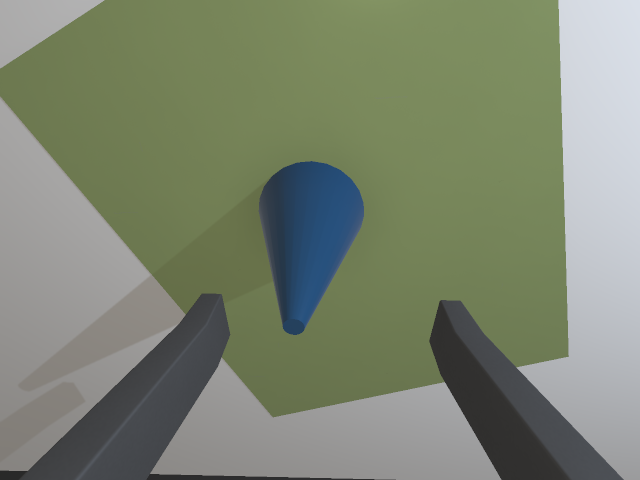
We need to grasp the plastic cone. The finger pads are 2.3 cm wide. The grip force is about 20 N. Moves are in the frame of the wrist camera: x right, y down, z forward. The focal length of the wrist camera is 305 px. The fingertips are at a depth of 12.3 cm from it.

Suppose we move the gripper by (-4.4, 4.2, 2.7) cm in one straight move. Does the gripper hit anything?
No.
